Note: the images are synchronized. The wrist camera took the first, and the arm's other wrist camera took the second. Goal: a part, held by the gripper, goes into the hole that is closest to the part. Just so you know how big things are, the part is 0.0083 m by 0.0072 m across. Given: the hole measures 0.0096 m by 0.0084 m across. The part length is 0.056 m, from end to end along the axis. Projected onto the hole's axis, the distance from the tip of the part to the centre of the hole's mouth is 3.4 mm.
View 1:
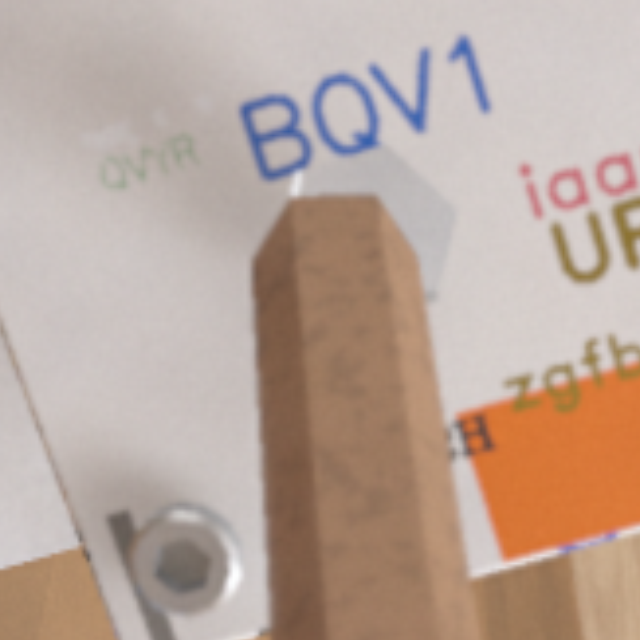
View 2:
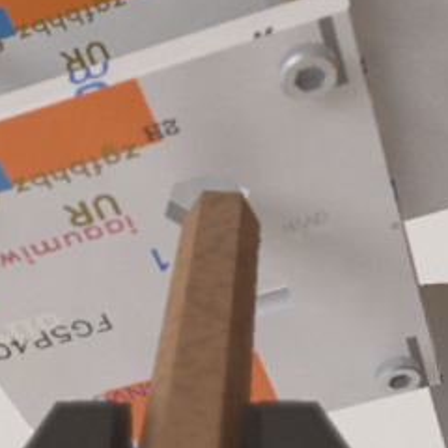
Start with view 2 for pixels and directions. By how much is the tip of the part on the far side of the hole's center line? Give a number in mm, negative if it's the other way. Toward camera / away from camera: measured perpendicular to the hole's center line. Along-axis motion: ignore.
-0.3

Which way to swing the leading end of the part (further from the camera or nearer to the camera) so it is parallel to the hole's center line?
nearer

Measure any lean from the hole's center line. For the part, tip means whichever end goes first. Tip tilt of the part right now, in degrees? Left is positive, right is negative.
-6.8°

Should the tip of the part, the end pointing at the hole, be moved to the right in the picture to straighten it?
No

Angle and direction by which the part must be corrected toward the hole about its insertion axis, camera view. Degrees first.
18.4° counterclockwise

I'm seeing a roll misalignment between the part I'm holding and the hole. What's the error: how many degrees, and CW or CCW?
18.4° CW

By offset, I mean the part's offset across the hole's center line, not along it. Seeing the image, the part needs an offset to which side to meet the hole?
The left

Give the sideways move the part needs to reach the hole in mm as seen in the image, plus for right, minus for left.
-1.3 mm
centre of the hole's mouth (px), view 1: [366, 236]
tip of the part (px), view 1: [334, 259]
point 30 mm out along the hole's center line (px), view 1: [288, 388]
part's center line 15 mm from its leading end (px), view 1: [353, 431]
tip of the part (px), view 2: [221, 222]
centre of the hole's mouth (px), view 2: [206, 203]
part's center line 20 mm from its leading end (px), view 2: [209, 314]
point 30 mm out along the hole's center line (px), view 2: [238, 426]
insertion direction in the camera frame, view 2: [-0.08, -0.74, 0.66]
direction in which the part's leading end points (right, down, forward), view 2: [0.08, -0.49, 0.87]
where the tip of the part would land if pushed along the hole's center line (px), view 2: [218, 200]
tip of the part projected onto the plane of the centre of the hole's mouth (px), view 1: [342, 245]
